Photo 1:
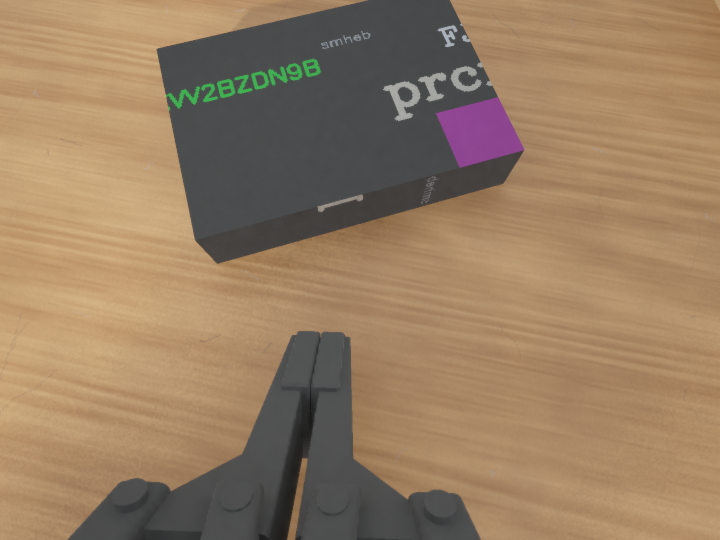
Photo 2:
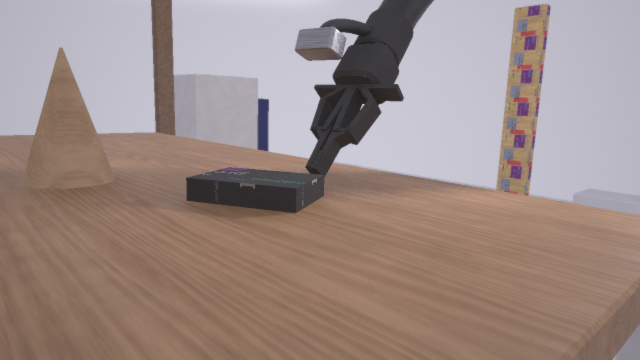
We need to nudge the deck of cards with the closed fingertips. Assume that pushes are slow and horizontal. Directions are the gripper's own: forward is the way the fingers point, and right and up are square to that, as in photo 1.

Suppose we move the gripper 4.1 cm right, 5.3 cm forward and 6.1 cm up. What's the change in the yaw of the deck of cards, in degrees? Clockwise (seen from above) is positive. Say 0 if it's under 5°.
-28

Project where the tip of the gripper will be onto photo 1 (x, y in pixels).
(466, 107)

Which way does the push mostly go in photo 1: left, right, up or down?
up

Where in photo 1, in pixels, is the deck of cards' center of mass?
(334, 117)
